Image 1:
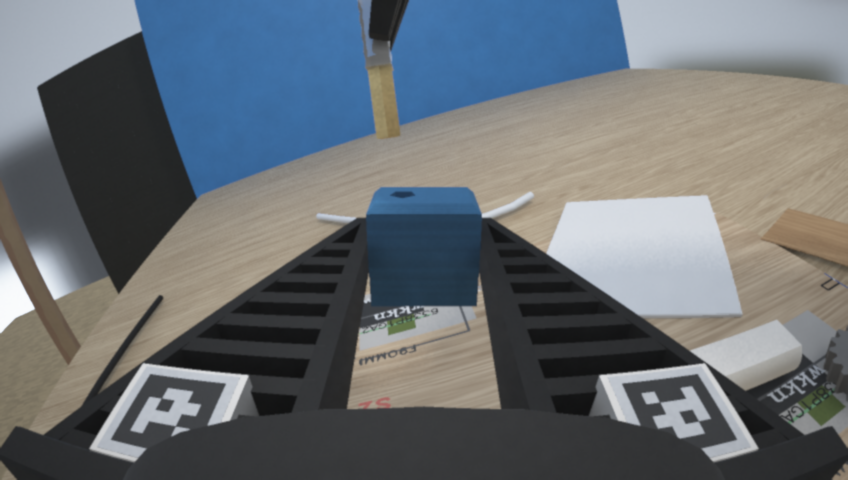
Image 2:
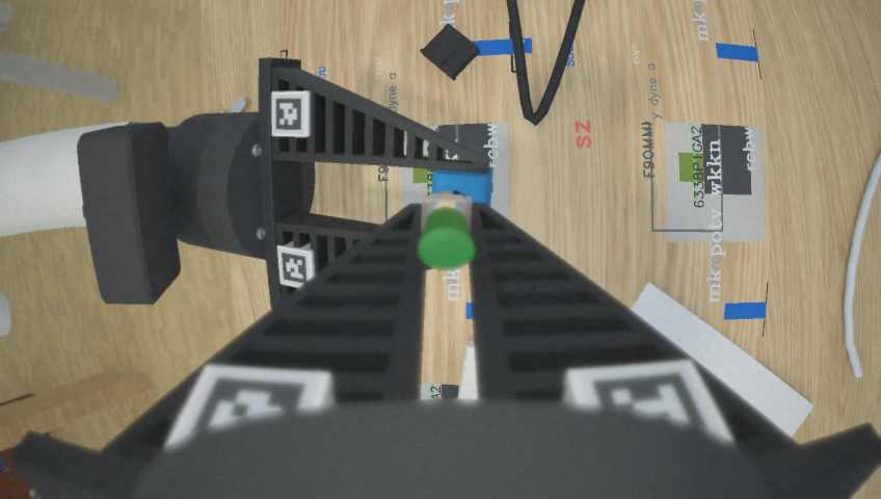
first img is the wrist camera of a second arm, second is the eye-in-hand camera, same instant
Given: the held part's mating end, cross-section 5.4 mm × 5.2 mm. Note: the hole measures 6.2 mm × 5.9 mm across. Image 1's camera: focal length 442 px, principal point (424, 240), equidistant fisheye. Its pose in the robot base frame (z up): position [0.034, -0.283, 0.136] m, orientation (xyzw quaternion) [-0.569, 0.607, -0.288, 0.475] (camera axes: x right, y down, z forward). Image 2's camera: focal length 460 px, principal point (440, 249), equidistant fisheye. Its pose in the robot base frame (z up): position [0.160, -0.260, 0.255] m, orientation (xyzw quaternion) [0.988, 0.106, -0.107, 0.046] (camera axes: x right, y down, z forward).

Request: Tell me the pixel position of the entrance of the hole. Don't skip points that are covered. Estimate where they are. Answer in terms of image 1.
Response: (402, 194)
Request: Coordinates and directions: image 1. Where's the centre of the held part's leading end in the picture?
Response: (389, 137)
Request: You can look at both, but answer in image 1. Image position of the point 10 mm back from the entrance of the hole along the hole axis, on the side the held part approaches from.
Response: (402, 152)
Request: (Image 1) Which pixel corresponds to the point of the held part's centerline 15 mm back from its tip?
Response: (380, 73)
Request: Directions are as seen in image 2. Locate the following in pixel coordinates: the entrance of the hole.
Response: (457, 199)
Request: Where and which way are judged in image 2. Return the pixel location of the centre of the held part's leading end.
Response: (446, 199)
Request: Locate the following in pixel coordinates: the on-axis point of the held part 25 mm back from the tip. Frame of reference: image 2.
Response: (446, 209)
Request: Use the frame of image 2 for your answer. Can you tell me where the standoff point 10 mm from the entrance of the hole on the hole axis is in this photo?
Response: (451, 206)
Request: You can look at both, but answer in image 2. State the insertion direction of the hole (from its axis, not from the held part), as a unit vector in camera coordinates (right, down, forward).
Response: [0.21, -0.32, 0.92]
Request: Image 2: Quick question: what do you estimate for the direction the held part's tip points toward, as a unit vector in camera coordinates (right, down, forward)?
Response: [0.01, -0.21, 0.98]
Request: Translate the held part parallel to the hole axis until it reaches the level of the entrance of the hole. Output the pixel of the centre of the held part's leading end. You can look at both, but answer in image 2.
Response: (454, 190)
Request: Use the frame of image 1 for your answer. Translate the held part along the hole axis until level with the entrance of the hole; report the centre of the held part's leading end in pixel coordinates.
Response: (390, 195)
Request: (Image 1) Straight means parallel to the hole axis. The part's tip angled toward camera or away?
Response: toward
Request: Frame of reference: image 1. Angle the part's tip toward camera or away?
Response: away
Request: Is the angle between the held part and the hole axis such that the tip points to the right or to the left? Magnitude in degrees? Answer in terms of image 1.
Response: Right, 7 degrees
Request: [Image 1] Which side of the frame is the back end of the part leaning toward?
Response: Left
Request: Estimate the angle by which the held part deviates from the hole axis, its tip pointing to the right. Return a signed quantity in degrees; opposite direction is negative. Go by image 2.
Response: -12
